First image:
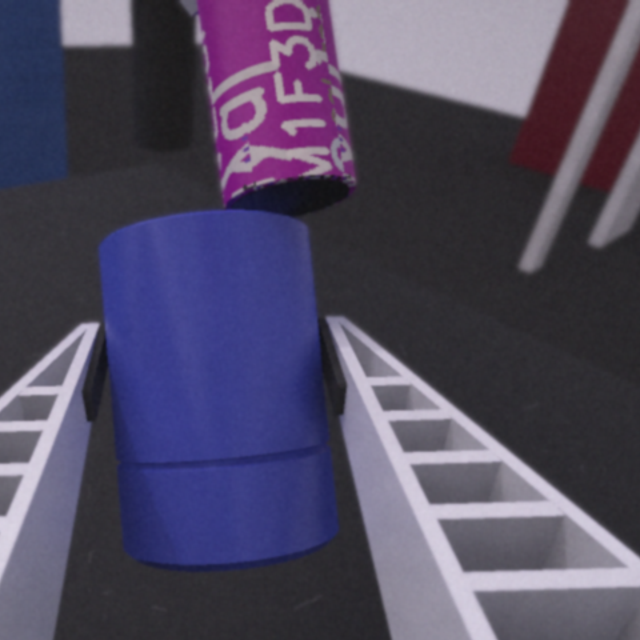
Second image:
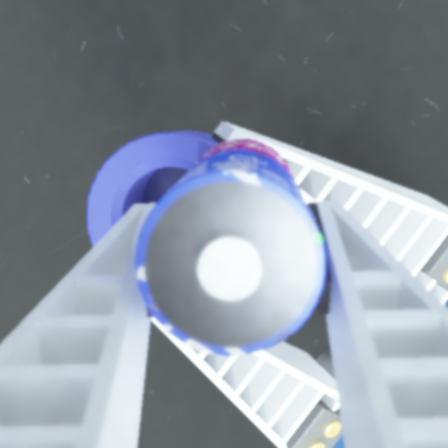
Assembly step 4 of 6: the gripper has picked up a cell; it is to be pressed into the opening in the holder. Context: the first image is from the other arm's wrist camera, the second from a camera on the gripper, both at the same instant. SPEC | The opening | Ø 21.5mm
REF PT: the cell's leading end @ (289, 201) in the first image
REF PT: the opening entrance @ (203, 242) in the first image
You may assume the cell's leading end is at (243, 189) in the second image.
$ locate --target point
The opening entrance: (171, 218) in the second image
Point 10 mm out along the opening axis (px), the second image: (165, 224)

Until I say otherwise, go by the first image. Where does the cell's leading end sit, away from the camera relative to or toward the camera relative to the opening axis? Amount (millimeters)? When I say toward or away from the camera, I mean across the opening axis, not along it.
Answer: Toward, 7.3 mm

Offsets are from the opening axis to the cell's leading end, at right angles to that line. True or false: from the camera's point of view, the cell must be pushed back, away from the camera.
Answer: True
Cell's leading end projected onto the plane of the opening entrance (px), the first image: (291, 220)

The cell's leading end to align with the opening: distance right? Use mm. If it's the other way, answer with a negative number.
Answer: -14.8
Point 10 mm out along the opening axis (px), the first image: (198, 185)
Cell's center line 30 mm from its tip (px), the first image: (264, 21)

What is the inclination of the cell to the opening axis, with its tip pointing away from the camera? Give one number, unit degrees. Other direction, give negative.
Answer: 0.4
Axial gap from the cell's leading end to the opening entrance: 3.1 mm

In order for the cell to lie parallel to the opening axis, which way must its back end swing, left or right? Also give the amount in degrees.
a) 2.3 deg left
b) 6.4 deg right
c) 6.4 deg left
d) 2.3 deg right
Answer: d

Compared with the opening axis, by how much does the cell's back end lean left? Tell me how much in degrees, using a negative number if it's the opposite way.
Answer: 2.3
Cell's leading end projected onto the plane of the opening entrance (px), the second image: (243, 188)

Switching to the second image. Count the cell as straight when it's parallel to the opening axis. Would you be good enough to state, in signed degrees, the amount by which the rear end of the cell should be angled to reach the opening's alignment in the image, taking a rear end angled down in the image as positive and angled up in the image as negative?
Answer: -1.9°

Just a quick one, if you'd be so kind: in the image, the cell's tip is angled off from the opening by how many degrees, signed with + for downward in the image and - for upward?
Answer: -1.9°
